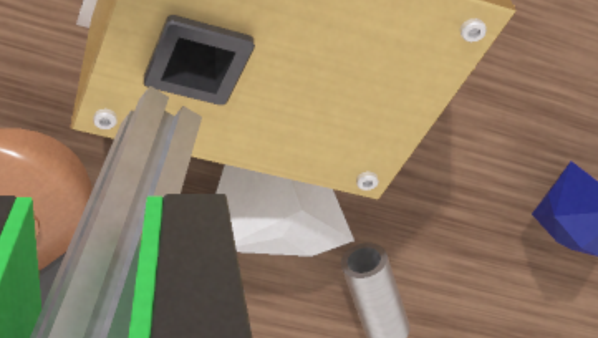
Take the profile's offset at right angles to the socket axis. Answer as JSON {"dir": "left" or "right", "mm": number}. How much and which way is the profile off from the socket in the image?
{"dir": "left", "mm": 6}
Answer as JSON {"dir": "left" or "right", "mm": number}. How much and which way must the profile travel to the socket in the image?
{"dir": "right", "mm": 6}
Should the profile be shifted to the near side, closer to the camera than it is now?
Yes
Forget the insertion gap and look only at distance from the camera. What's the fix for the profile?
Move it toward the camera.
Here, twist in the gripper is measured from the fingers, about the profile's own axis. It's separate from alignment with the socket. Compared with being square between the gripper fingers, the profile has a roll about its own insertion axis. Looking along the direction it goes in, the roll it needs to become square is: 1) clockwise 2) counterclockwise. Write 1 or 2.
2
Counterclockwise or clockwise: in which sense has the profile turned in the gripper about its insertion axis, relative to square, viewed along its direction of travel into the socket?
Clockwise
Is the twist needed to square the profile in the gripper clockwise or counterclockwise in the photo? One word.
counterclockwise
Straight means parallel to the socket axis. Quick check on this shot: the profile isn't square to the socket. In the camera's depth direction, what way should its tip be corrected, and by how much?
Toward the camera, 5.1°
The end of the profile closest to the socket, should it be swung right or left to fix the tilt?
It should be swung left.
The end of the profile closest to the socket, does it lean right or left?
It leans right.
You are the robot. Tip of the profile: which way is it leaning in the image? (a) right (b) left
a
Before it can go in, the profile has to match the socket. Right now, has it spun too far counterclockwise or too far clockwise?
clockwise
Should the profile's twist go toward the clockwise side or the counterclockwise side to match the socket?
counterclockwise
